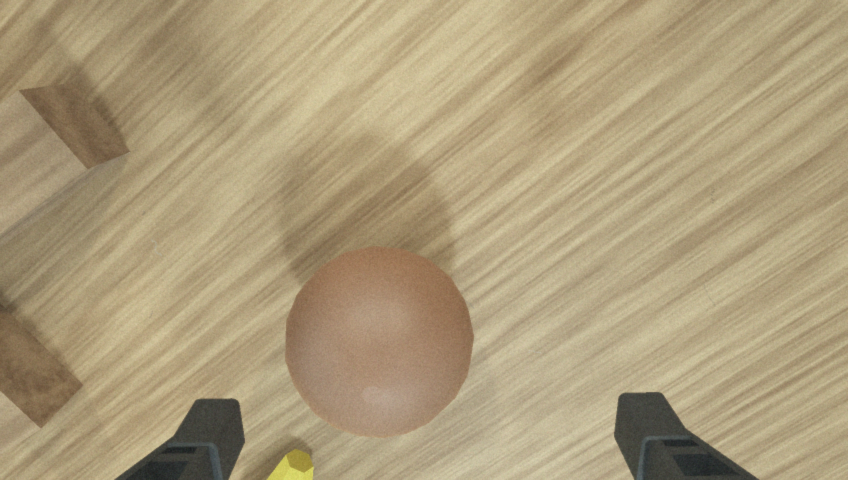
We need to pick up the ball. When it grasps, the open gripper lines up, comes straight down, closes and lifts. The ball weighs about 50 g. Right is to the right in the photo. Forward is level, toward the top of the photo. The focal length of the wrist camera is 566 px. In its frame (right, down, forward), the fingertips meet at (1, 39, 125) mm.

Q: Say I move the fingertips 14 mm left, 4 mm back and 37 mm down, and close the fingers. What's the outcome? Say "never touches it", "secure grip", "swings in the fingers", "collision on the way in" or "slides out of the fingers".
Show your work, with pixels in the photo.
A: Open fingertips: (235, 347) and (524, 343)
Their height above the table: 32 mm
Way in: clear.
The fingers overlap it by 22 mm from their tips.
Width at the pads: 52 mm
Once gripped, the pads press on it about 10° from head-on.
Weight: about 50 g
Center of mass: (380, 339), 1 mm horizontally from the middle of where it's gripped
The pads can hold that.
Answer: secure grip

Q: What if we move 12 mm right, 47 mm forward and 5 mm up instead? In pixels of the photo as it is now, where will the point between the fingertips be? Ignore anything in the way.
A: (495, 220)
